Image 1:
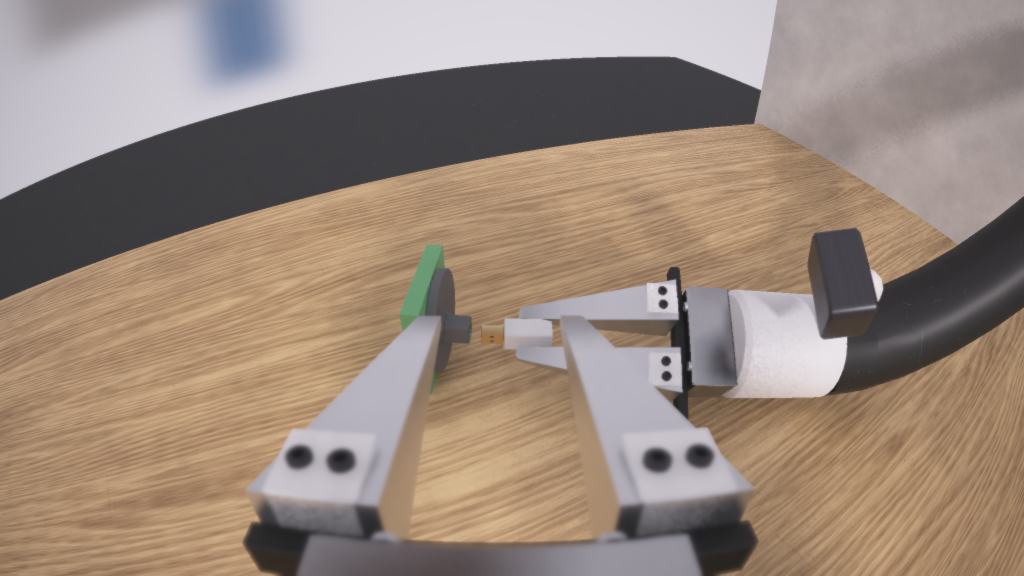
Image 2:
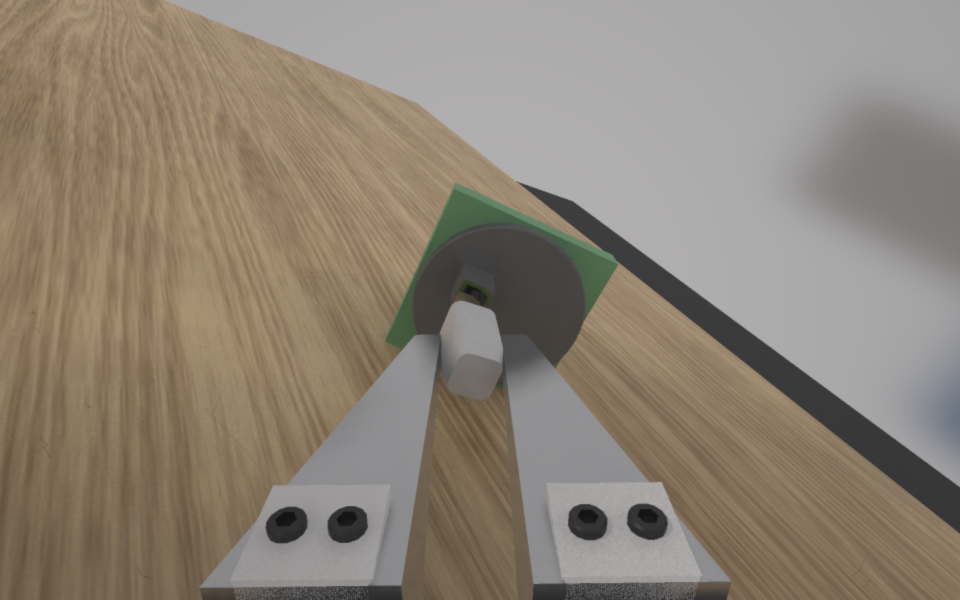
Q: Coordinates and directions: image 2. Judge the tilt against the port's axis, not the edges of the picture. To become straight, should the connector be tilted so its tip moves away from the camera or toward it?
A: It should be tilted so its tip moves away from the camera.

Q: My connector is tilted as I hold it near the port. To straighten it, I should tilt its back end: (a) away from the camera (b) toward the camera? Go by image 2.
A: b

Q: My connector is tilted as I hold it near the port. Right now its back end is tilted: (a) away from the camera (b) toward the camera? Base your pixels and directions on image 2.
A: a

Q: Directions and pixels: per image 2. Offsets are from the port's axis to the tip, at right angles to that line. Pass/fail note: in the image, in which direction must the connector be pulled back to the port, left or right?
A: Right

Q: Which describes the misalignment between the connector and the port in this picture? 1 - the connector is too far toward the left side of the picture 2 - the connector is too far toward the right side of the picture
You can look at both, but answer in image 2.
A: 1

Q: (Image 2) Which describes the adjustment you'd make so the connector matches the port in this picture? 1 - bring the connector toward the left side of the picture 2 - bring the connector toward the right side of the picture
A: 2

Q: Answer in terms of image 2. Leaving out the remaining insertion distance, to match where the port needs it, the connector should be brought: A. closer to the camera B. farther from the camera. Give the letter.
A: B

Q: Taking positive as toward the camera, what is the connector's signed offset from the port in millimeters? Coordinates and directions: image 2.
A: +1.2 mm

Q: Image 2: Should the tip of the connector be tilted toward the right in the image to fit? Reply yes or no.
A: yes
